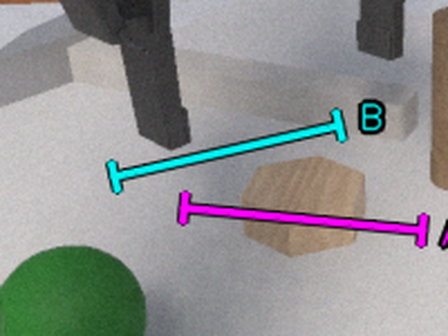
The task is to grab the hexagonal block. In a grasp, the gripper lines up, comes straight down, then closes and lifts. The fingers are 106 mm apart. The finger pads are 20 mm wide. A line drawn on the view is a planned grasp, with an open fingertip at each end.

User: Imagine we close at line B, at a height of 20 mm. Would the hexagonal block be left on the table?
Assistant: Yes.
